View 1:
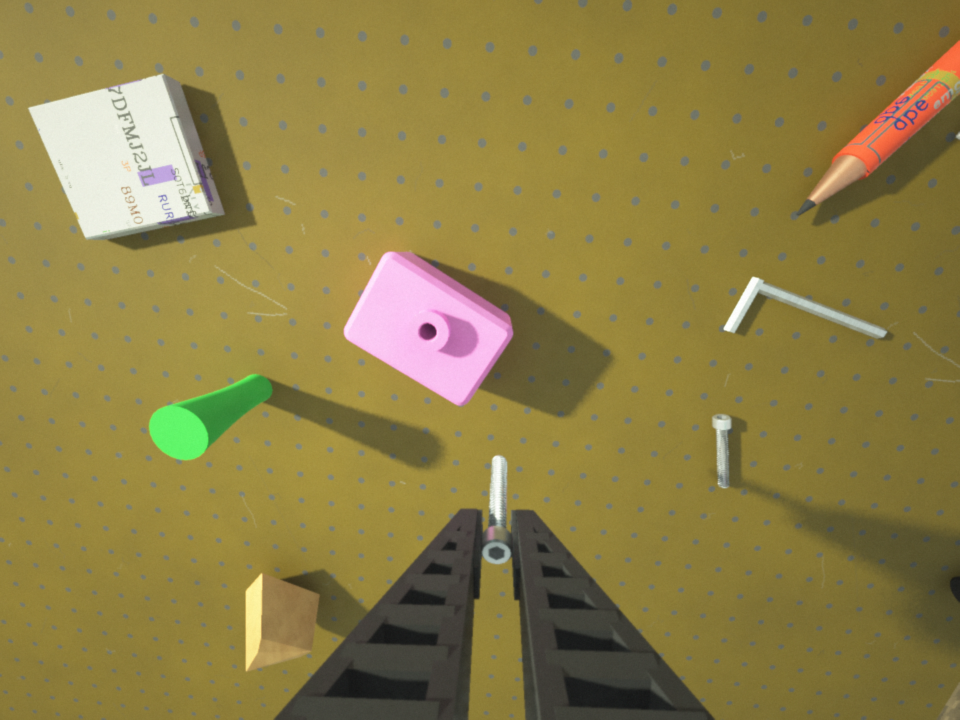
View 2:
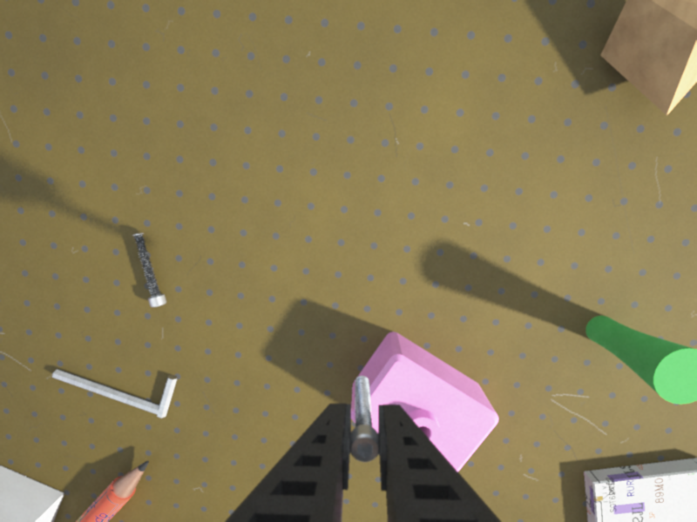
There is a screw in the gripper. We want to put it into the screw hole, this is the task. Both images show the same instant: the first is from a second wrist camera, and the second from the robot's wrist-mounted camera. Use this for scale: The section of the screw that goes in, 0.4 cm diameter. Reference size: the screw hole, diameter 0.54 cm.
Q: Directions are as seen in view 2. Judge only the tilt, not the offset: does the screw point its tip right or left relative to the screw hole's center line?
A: left
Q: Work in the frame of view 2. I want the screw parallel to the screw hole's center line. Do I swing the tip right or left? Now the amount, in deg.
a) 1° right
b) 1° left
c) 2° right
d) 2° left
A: c
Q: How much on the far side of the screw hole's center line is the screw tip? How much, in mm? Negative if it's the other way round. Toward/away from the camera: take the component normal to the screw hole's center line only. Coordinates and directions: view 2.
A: -33.8
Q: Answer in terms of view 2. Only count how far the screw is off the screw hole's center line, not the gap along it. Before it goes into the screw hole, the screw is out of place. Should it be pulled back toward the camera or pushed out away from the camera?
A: Pushed out
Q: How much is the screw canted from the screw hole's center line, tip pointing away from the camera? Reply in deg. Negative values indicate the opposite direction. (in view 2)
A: 3
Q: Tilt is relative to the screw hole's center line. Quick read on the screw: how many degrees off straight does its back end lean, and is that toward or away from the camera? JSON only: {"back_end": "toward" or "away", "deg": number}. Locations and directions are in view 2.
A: {"back_end": "toward", "deg": 3}
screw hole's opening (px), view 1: (428, 332)
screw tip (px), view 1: (499, 461)
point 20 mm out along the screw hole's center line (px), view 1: (414, 348)
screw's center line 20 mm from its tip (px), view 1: (497, 514)
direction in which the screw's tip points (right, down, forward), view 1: [0.07, -0.33, 0.94]
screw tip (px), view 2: (362, 381)
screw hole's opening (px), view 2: (423, 433)
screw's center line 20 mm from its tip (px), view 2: (363, 420)
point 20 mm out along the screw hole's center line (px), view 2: (433, 476)
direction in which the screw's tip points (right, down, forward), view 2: [0.02, -0.12, 0.99]
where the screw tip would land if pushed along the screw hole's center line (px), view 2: (362, 350)
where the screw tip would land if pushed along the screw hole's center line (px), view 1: (499, 426)
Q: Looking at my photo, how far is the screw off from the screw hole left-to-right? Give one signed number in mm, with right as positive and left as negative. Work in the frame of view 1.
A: +28.5 mm
